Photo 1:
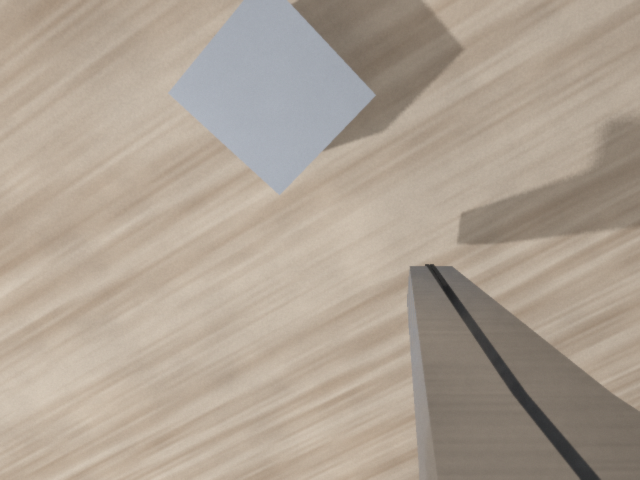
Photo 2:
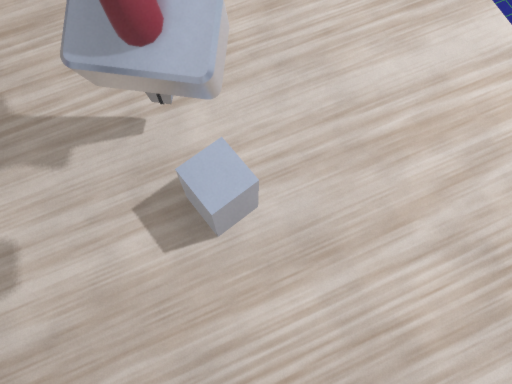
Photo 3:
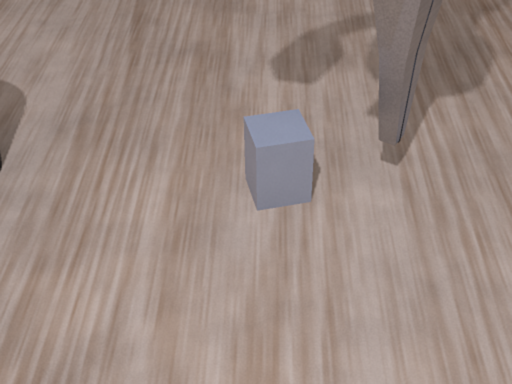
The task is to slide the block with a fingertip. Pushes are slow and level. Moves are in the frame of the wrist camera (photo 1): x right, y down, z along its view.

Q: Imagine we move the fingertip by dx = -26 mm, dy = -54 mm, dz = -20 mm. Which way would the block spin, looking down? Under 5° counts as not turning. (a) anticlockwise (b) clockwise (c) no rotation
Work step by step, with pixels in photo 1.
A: The push goes from (427, 280) to (348, 83).
In photo 1, it goes mostly up.
The center of mass is at (279, 91).
The push's line passes right of the center of mass.
Pushing up, right of the center of mass, turns it counterclockwise.
Answer: a

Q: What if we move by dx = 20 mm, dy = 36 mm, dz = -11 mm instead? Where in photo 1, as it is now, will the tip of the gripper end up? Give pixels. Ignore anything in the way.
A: (507, 411)

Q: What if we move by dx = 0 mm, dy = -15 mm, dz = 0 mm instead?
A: (427, 231)

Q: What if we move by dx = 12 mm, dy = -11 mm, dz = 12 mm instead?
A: (454, 245)

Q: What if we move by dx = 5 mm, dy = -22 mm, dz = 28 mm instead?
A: (423, 214)
